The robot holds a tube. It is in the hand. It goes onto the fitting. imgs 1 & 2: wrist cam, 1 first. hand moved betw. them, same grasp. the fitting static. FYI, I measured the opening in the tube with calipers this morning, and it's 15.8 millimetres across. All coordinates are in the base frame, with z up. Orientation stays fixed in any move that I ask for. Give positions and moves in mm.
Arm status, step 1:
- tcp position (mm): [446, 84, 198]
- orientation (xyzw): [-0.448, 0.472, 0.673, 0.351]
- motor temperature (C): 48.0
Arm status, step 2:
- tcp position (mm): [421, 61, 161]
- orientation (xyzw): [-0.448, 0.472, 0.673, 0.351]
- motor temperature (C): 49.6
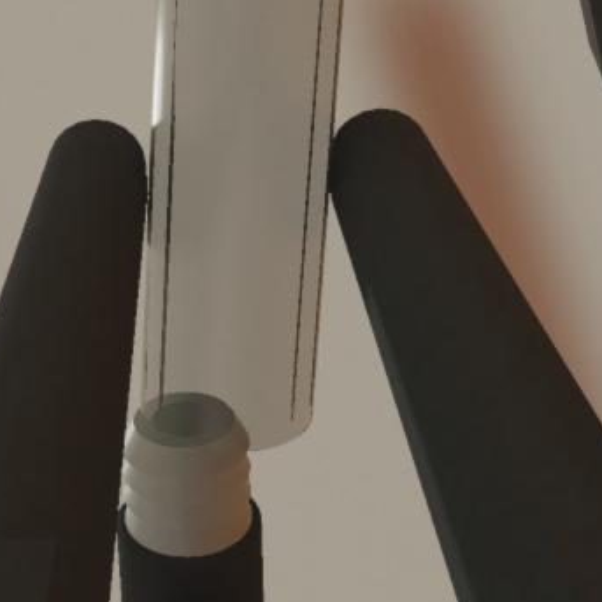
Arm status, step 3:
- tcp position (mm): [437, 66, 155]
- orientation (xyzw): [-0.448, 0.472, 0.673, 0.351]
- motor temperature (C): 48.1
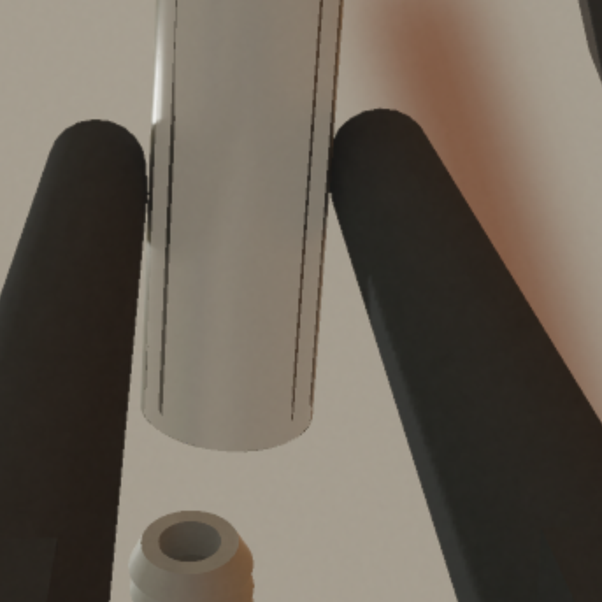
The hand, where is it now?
[437, 66, 155]
